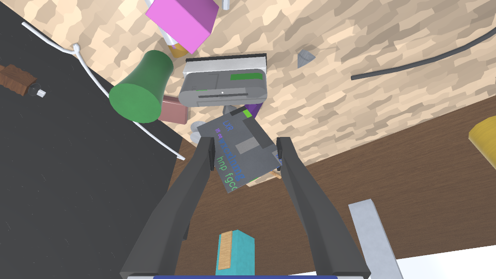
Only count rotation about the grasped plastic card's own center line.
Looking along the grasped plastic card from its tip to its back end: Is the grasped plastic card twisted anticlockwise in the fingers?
no
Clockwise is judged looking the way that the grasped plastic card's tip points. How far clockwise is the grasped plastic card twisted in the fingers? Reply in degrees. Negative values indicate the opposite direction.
-12
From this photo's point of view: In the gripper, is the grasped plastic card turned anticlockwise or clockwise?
anticlockwise
